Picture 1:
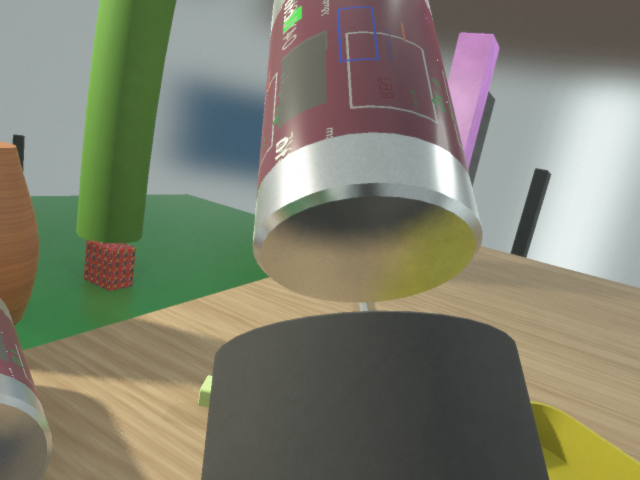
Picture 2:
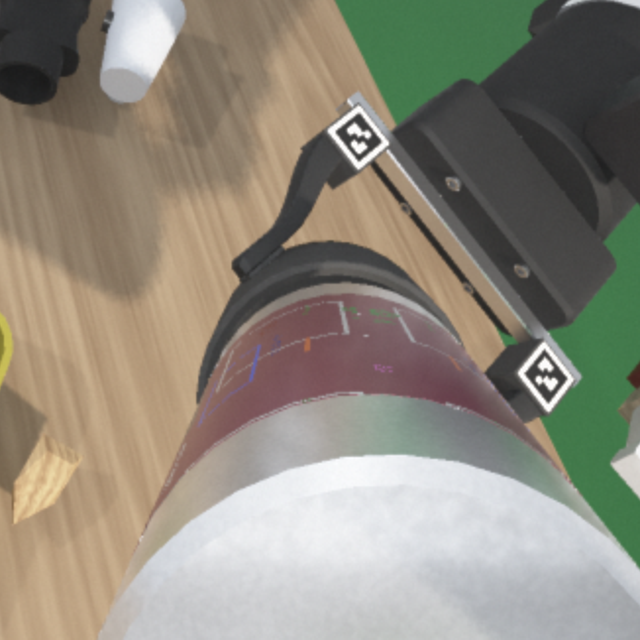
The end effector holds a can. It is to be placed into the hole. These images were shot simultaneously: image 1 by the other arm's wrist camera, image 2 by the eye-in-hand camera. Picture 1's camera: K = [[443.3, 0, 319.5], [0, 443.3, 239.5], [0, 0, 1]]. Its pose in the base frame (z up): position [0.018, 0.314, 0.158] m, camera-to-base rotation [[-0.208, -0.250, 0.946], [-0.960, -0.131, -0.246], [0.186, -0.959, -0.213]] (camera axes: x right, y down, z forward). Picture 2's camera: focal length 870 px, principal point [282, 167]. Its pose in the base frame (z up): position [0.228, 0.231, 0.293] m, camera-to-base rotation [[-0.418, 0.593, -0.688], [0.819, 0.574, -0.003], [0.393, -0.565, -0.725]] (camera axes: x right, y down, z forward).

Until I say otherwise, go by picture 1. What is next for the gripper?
Move the can 2.8 mm to the left and 2.1 mm away from the viewer. Then push it straight in.

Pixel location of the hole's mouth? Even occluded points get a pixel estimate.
[362, 364]

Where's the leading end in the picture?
[366, 260]

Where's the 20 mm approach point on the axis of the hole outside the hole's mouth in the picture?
[357, 287]

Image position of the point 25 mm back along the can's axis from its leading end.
[360, 186]

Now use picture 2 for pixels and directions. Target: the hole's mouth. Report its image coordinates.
[335, 400]

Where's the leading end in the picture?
[342, 419]

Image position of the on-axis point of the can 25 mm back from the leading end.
[348, 460]

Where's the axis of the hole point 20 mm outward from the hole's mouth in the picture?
[340, 425]

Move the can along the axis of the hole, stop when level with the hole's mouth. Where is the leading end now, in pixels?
[336, 386]

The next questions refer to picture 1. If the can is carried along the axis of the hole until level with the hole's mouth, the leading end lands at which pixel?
[373, 361]

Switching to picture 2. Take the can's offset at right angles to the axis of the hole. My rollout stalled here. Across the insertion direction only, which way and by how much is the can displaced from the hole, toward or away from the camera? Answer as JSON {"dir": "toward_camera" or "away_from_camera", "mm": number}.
{"dir": "toward_camera", "mm": 3.3}
